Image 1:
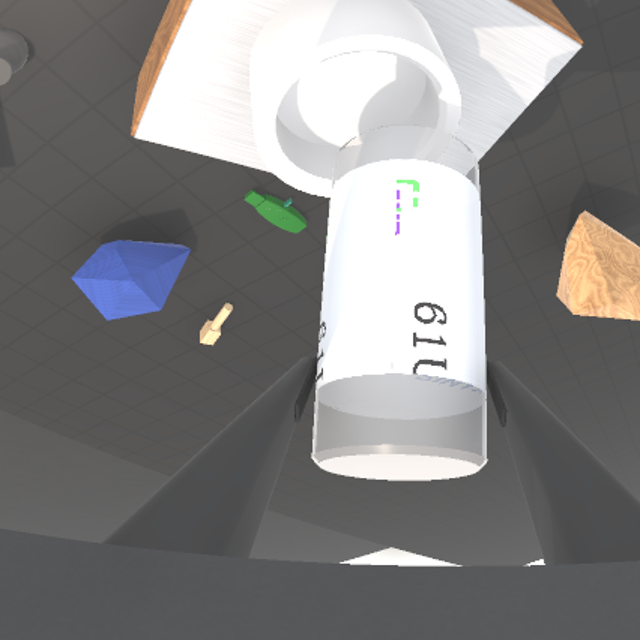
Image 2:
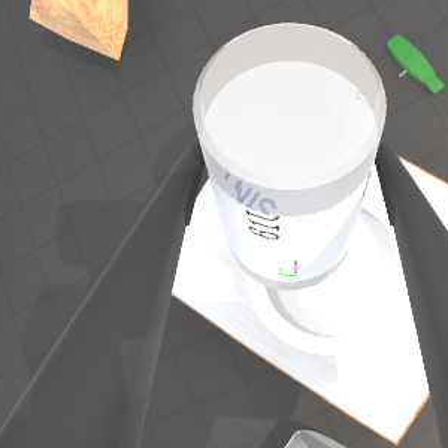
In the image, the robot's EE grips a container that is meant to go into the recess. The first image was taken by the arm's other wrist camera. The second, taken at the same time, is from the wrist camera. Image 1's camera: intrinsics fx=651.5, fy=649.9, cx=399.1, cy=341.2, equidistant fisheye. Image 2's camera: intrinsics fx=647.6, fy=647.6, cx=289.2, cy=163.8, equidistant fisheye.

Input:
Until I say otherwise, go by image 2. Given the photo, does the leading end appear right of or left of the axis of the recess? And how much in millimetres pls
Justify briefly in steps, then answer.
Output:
Leading end at (289, 231), recess at (328, 267)
Gap along the axis ≈ 8.2 mm
Pushed straight in, it lands at (294, 233)
Its miss has a component of 34.3 px left
Scale that way ≈ 2.45 px/mm
Offset = 34.3 / 2.45 = 14.0 mm
Answer: 14.0 mm left
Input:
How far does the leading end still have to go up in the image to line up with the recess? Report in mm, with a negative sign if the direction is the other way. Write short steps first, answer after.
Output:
Leading end at (289, 231), recess at (328, 267)
Gap along the axis ≈ 8.2 mm
Pushed straight in, it lands at (294, 233)
Its miss has a component of 34.9 px up in the image
Scale that way ≈ 2.48 px/mm
Offset = 34.9 / 2.48 = 14.1 mm
Answer: -14.1
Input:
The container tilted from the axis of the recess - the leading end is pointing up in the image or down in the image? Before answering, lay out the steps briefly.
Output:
Leading end at (289, 231)
50 mm back along its center line: (289, 179)
If it were straight, that would be at (253, 209)
The difference has a component of 29.4 px up in the image
At about 3.07 px/mm, that's 29.4 / 3.07 = 9.6 mm
Its tail end leans asin(9.6 / 50) = 11° that way, so its leading end points down in the image
Answer: down
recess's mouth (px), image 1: (359, 124)
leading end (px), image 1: (406, 166)
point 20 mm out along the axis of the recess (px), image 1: (370, 164)
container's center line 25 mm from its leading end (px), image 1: (404, 228)
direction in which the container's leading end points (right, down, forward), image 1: [0.02, -0.94, 0.35]
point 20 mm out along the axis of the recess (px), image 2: (319, 263)
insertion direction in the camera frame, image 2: [0.23, 0.24, 0.94]
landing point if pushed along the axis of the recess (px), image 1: (401, 150)
